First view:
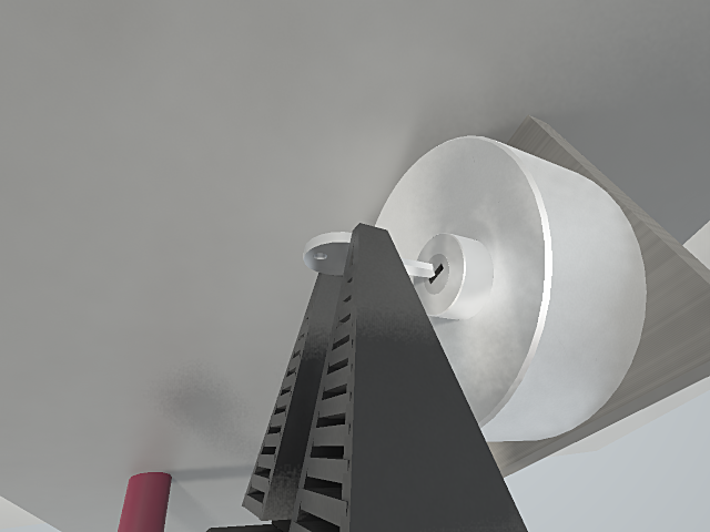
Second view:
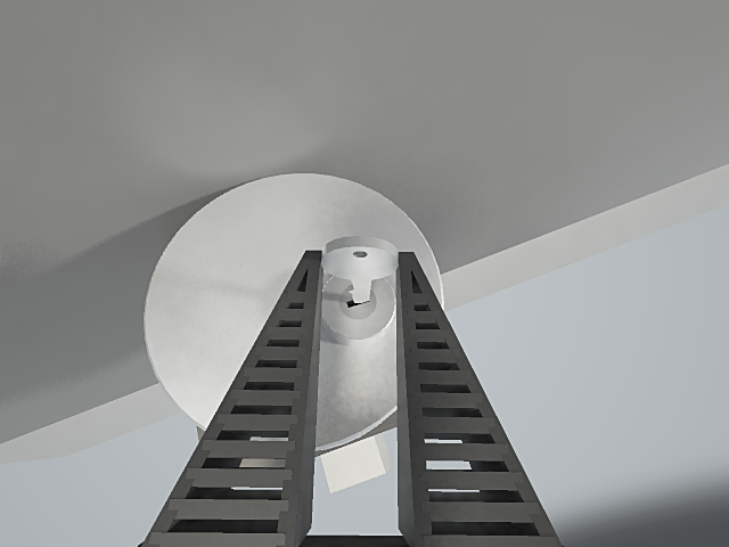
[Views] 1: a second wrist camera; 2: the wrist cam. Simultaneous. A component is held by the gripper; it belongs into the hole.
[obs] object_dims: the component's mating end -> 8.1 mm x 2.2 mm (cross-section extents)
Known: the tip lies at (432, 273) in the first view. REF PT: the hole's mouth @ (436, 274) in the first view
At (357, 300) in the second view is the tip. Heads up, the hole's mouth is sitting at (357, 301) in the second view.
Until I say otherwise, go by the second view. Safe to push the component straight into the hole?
No. Twist the component 20° counterclockwise, as seen from its back end. Then slide it straight in.

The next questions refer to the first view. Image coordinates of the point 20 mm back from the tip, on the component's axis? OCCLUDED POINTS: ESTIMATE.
(380, 263)

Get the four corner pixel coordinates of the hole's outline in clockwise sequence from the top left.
(441, 263), (443, 268), (430, 284), (428, 279)

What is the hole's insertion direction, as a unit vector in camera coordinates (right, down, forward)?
[0.90, 0.16, 0.40]

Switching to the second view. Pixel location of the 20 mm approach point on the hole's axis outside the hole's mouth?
(358, 280)

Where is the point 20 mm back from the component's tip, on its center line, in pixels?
(359, 278)

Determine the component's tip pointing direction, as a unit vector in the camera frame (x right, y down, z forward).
[-0.03, 0.40, 0.91]

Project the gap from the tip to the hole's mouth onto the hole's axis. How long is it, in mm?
1.4 mm

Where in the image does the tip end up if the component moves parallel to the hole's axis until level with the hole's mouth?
(357, 301)

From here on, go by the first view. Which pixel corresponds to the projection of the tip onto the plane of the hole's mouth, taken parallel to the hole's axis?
(435, 273)
